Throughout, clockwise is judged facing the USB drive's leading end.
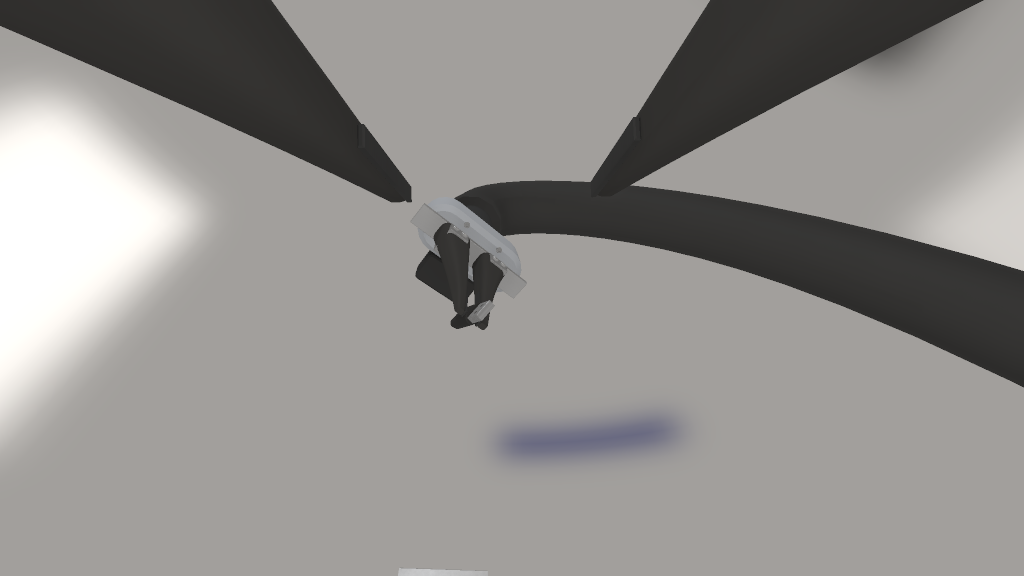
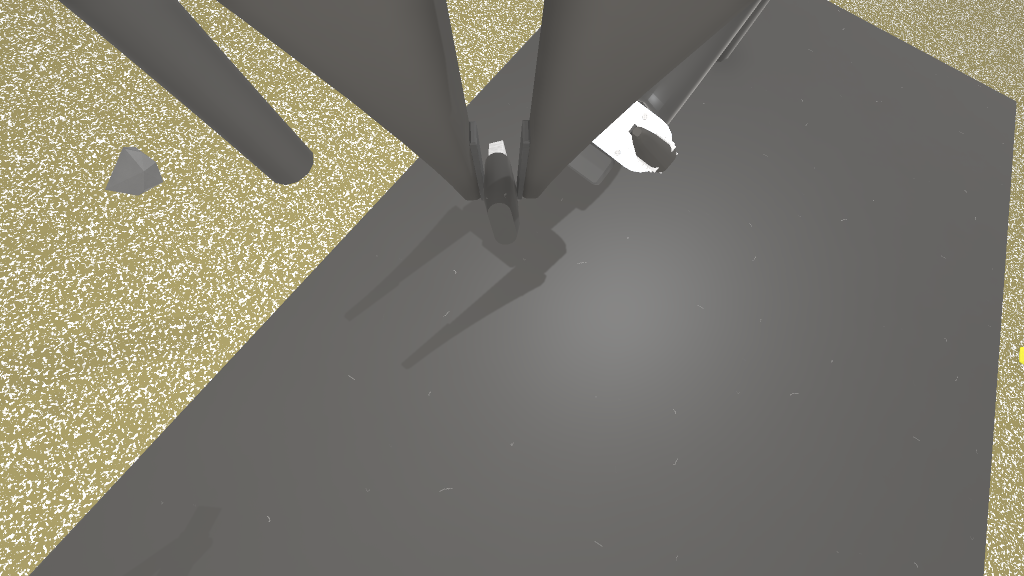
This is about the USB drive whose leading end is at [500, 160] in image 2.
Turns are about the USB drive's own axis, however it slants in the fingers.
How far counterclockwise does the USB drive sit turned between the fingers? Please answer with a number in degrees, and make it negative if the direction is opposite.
-12
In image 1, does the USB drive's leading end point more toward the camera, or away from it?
Toward
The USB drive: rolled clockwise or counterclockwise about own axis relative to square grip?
Clockwise
